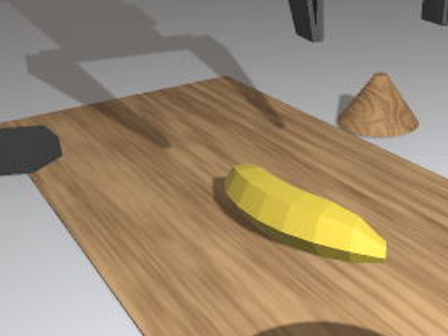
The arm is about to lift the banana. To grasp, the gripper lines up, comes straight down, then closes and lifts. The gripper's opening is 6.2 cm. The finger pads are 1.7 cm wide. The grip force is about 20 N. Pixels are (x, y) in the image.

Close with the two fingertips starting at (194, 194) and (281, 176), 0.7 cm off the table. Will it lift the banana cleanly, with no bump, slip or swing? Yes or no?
Yes
